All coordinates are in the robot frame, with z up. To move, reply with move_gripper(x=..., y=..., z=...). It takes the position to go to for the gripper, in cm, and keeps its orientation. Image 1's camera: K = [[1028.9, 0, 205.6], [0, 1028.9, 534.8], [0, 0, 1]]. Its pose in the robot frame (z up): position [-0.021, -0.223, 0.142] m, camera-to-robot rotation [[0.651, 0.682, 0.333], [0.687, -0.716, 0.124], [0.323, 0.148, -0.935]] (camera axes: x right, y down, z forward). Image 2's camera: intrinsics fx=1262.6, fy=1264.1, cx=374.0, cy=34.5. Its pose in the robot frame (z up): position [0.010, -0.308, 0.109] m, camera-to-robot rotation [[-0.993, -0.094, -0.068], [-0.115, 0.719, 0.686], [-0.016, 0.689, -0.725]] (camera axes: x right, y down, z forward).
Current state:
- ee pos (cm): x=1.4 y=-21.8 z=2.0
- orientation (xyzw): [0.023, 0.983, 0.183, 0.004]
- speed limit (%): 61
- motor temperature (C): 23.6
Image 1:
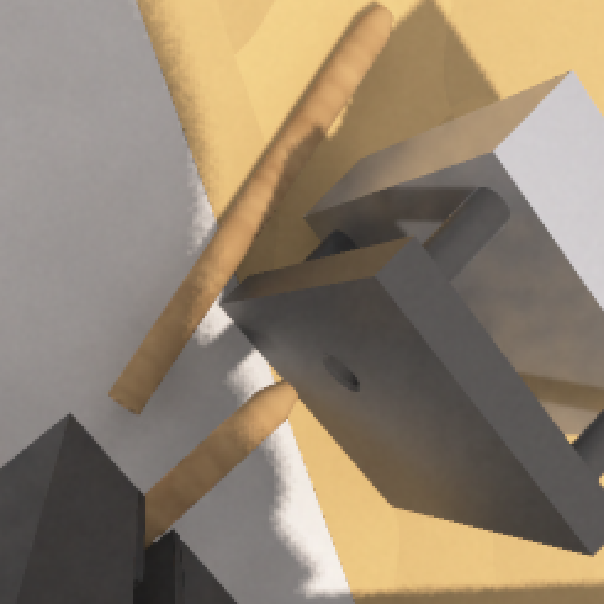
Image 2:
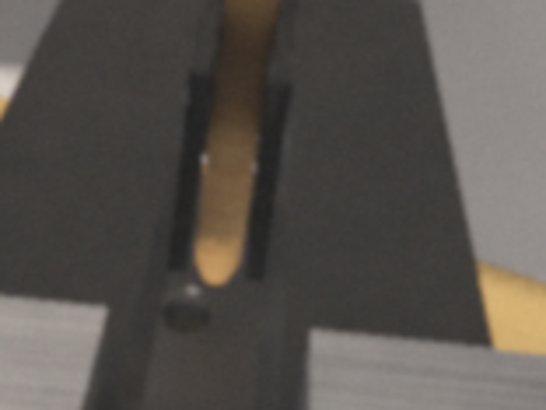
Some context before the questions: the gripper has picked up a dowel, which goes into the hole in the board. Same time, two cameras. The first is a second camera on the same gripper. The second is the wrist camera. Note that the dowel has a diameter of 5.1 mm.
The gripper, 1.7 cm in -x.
move_gripper(x=-0.3, y=-21.8, z=2.0)

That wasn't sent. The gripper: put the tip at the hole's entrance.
move_gripper(x=1.7, y=-21.2, z=2.1)
